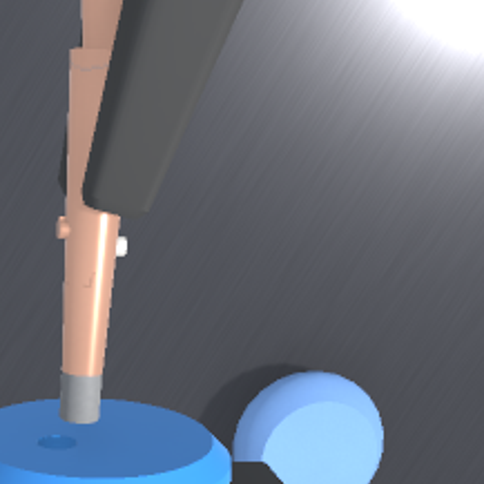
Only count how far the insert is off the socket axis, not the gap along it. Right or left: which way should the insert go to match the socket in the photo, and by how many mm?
Left, 2.8 mm
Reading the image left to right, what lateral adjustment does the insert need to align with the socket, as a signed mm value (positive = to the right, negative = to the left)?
-2.8 mm
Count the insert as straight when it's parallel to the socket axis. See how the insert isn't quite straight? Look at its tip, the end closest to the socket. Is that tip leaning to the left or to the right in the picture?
Left
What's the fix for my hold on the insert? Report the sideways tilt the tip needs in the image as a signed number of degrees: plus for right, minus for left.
2°
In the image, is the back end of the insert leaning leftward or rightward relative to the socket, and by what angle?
Rightward, 2°
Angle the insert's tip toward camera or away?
away
